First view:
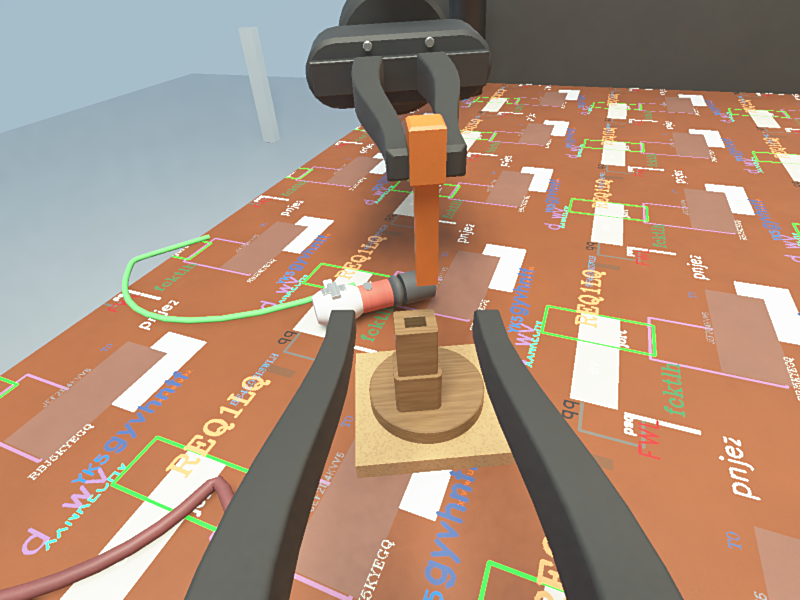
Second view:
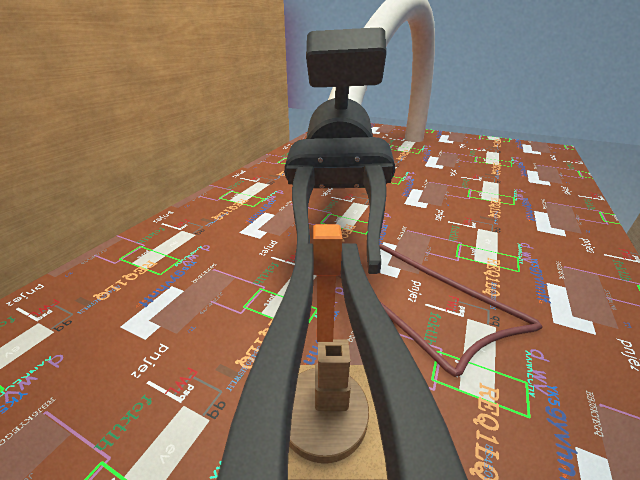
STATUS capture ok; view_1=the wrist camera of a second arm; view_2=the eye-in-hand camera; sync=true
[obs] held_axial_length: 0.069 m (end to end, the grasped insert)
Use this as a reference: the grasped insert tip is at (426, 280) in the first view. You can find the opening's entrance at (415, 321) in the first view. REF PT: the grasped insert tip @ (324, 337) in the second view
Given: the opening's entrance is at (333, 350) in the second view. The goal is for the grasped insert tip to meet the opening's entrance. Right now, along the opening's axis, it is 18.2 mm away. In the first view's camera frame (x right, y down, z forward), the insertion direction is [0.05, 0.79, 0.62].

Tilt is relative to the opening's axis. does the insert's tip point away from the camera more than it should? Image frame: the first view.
yes
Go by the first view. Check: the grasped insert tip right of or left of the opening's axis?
Right
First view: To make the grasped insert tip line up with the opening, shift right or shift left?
Left
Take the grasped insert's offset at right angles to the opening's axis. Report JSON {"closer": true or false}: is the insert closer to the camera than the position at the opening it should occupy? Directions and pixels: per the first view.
{"closer": false}
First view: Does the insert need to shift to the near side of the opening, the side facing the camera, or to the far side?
near
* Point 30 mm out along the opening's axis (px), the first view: (413, 265)
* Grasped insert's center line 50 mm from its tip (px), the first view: (425, 172)
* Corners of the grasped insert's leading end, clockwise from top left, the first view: (415, 277), (435, 275), (437, 284), (416, 286)
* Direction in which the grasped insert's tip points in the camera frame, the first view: [0.04, 0.75, 0.66]
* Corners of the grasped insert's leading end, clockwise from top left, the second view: (316, 333), (332, 333), (333, 342), (316, 342)
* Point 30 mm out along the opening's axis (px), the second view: (335, 315)
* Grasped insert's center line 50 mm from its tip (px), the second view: (326, 264)
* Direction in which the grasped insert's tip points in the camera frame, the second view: [0.00, 0.86, 0.51]
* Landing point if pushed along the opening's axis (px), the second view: (324, 357)
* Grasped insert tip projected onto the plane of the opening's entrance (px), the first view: (426, 313)
